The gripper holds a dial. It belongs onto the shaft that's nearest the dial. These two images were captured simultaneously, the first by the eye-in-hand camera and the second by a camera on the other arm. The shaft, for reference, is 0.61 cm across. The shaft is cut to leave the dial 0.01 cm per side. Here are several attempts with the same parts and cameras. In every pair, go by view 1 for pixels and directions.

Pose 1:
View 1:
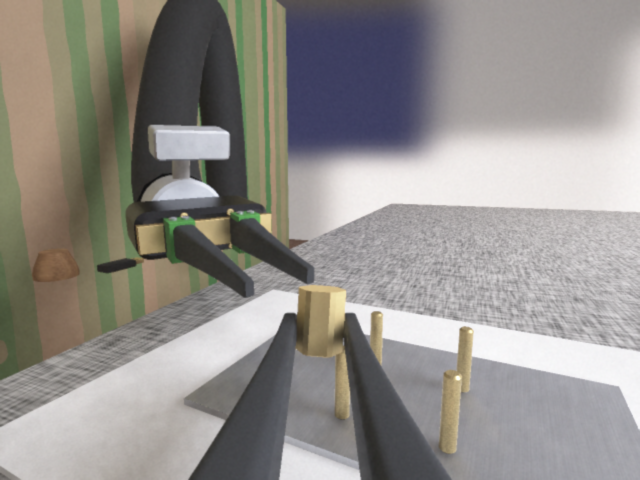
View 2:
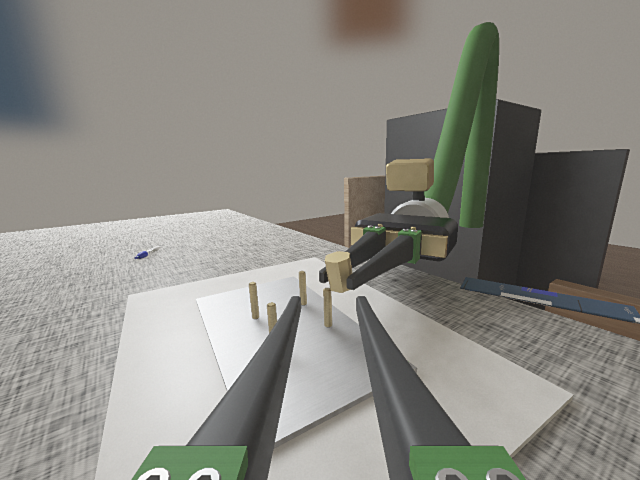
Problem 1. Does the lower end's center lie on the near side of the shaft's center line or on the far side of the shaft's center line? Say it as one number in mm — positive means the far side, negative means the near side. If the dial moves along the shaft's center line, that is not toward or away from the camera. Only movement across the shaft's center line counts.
-5.3
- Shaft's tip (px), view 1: (342, 348)
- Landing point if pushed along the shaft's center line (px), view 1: (318, 354)
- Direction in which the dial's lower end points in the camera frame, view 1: [-0.06, 1.00, 0.02]

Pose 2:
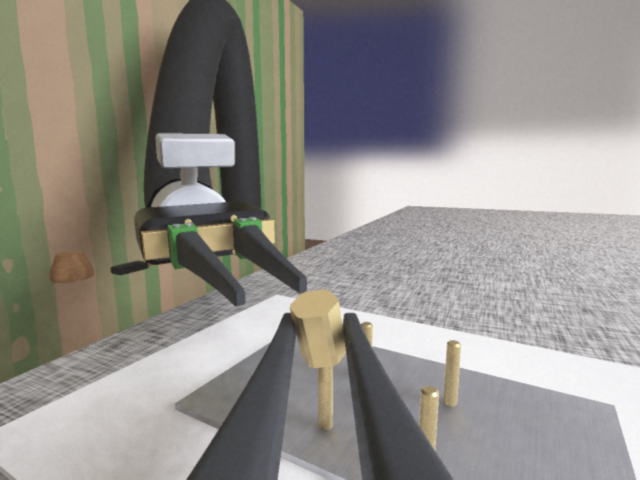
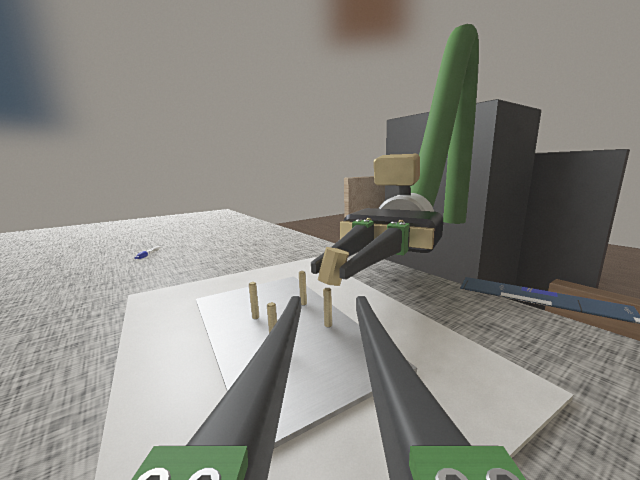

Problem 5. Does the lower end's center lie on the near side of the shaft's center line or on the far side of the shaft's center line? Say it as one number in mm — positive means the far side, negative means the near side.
-2.1
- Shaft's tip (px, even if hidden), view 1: (325, 360)
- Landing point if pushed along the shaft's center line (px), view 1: (324, 362)
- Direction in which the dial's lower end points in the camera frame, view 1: [0.18, 0.89, 0.42]

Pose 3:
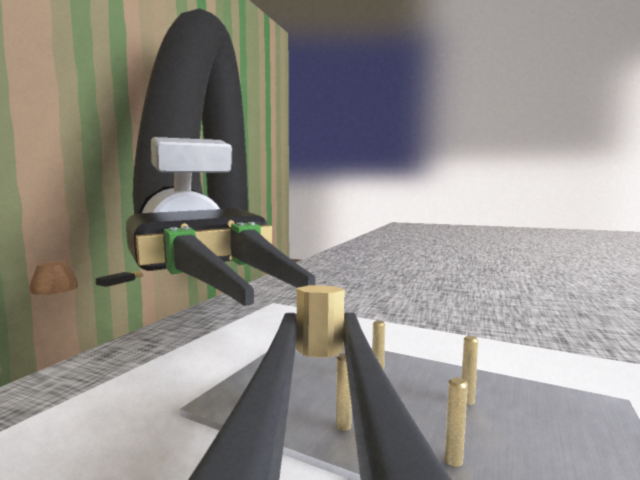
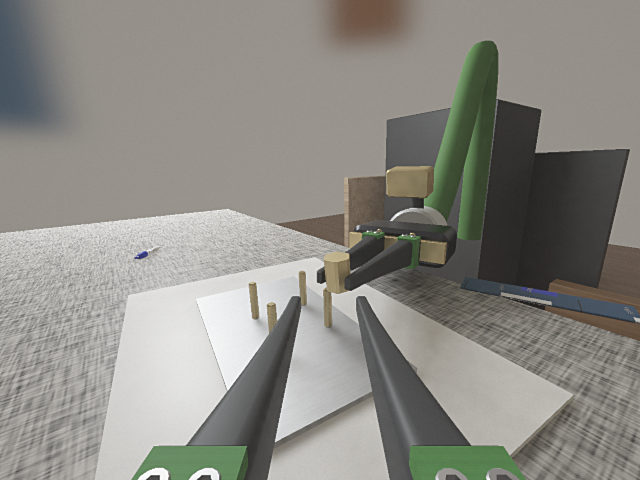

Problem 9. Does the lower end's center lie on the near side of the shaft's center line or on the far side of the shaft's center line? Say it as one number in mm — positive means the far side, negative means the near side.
-1.0
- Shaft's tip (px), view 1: (344, 355)
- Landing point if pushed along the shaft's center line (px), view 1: (319, 356)
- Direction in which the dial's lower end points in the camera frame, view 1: [-0.02, 1.00, 0.03]

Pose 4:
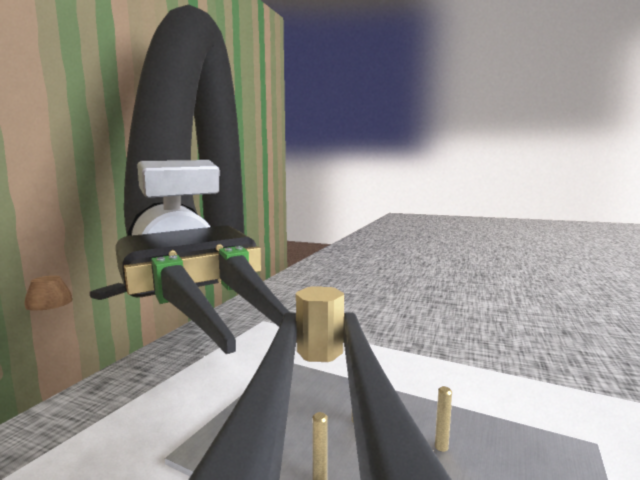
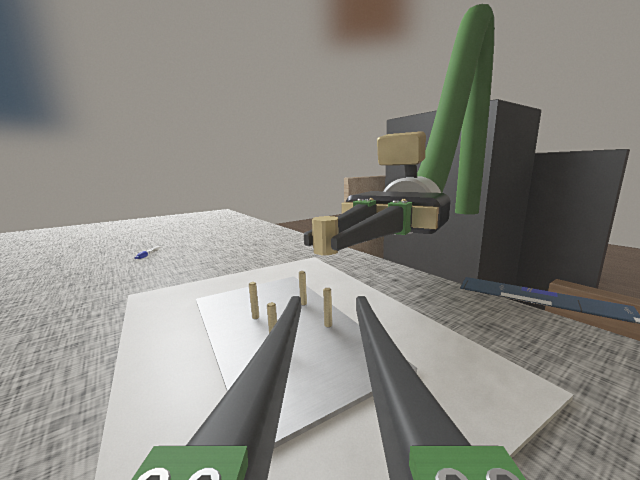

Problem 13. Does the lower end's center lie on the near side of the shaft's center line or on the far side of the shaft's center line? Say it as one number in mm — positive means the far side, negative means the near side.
0.0
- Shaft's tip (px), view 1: (319, 415)
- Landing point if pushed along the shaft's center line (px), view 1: (319, 415)
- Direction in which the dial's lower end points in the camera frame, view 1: [0.00, 0.98, 0.19]

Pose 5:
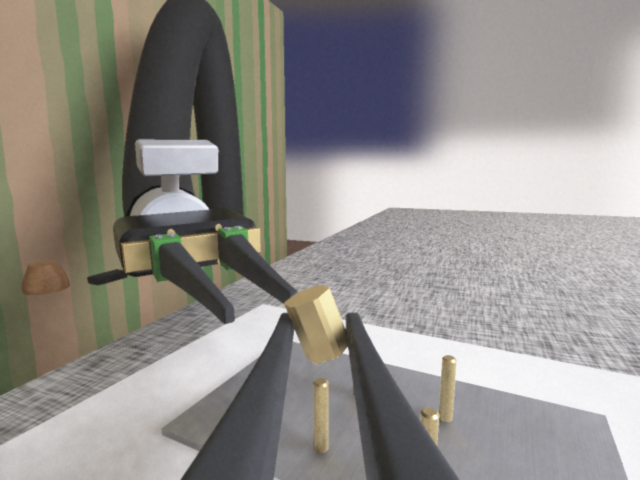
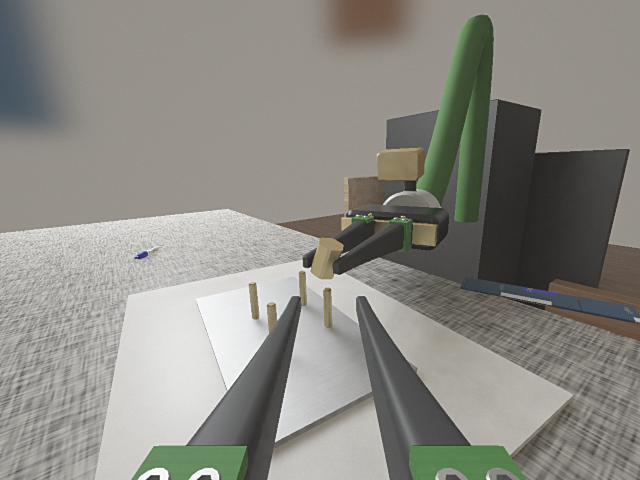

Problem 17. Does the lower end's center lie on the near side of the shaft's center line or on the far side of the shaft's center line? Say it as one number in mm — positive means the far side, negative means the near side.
1.4
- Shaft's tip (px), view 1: (320, 381)
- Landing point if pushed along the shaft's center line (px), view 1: (328, 379)
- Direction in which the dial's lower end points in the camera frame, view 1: [0.35, 0.92, 0.17]

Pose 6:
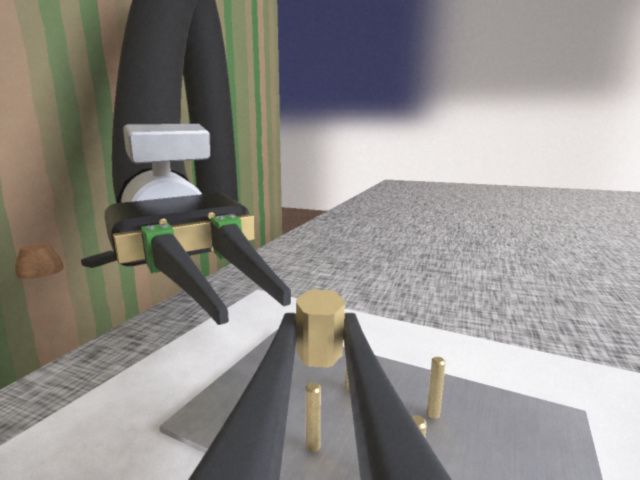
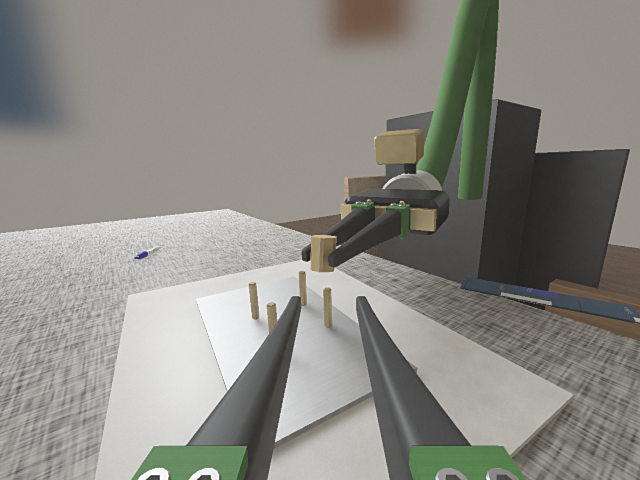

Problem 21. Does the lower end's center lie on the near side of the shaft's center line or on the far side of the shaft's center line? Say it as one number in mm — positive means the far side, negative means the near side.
1.3
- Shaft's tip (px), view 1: (313, 386)
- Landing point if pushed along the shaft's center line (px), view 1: (319, 384)
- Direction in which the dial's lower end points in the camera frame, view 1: [-0.01, 0.92, 0.40]
